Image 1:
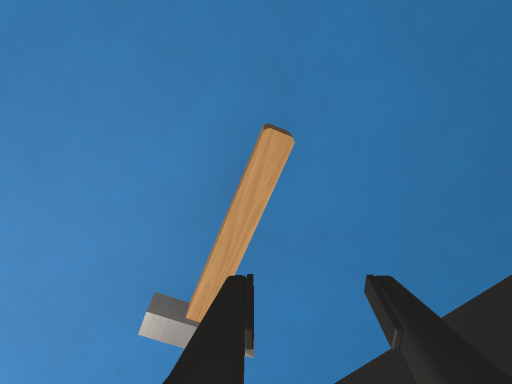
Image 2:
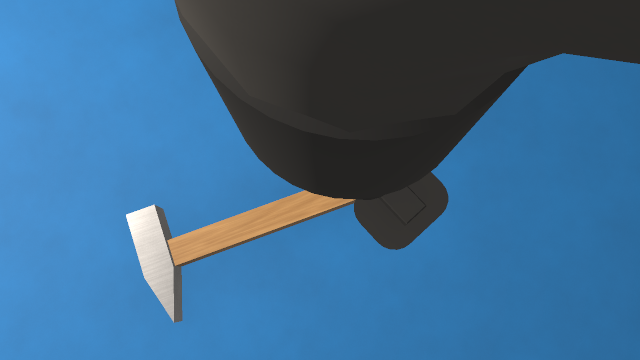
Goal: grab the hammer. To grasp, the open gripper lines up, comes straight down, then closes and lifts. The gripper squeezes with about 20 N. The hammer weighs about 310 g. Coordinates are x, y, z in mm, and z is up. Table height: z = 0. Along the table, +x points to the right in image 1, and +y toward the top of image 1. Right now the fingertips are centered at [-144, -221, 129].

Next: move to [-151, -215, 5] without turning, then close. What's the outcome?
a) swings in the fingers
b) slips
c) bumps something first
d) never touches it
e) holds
a

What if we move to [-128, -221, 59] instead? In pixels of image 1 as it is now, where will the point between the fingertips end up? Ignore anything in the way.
[319, 200]

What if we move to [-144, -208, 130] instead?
[312, 250]

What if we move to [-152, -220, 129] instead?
[284, 282]

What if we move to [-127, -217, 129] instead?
[362, 273]
